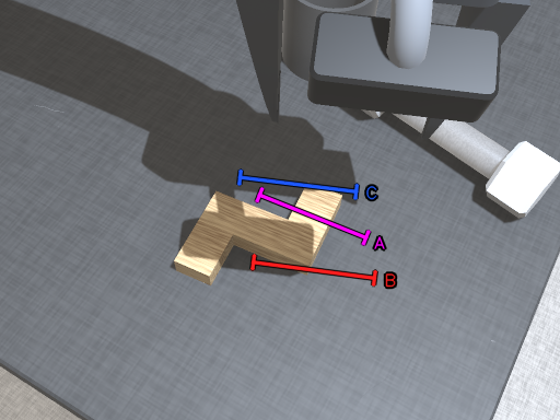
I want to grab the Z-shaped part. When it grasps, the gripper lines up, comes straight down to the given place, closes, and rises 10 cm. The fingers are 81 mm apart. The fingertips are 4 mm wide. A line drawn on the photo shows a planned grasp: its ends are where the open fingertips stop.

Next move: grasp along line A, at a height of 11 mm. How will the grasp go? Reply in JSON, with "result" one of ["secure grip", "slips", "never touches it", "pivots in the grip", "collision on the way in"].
{"result": "secure grip"}
